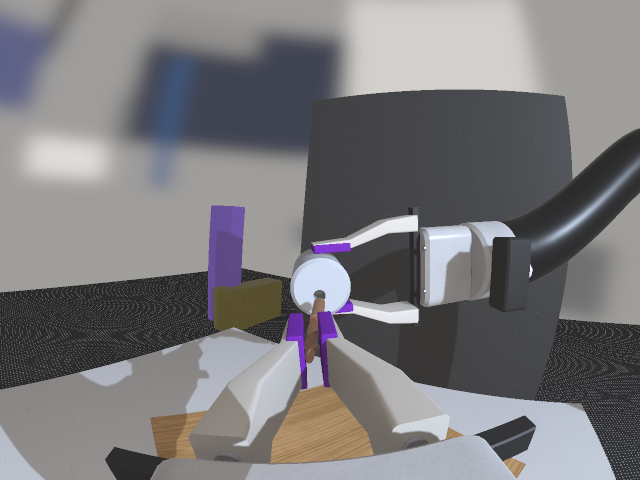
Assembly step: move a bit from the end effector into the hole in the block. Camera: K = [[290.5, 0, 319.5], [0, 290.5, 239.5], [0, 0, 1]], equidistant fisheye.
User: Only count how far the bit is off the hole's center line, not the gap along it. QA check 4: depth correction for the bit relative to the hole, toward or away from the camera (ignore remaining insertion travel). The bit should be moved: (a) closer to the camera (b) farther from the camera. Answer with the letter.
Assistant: a

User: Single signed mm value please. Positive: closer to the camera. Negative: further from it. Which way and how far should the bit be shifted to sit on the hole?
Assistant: 1.0

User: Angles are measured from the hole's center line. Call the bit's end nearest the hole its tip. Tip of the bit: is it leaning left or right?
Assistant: Right.

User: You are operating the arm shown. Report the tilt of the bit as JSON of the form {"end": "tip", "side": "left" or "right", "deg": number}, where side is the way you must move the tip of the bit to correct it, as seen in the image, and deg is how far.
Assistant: {"end": "tip", "side": "left", "deg": 6}

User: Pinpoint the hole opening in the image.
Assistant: [319, 295]

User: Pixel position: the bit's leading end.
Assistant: [319, 302]

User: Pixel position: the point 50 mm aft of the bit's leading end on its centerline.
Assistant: [313, 337]

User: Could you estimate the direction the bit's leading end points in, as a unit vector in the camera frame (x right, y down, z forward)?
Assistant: [0.05, -0.09, 0.99]

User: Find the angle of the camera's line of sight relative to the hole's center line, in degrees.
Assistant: 16 degrees

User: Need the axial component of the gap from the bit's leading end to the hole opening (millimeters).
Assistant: 11.6 mm

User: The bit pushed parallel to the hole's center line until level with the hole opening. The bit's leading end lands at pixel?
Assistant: [318, 297]

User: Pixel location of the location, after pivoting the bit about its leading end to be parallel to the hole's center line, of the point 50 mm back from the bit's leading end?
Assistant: [325, 336]

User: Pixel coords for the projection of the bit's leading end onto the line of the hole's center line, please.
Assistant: [320, 301]

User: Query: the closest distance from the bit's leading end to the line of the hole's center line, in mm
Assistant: 1.3 mm
